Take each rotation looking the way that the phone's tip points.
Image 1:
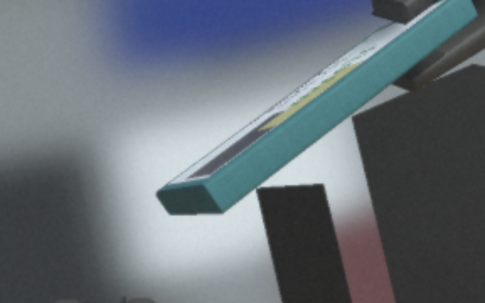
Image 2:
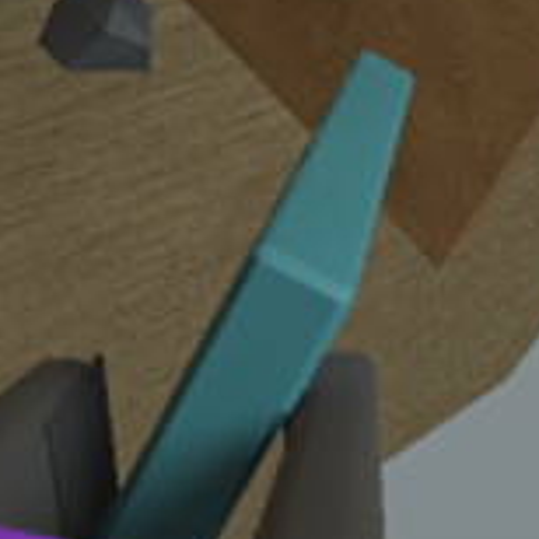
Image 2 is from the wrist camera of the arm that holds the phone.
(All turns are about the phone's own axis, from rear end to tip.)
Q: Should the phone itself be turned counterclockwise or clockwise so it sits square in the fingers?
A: Counterclockwise
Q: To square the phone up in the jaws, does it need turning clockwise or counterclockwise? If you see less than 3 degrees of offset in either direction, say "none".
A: Counterclockwise
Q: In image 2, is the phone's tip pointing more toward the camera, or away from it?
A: Away
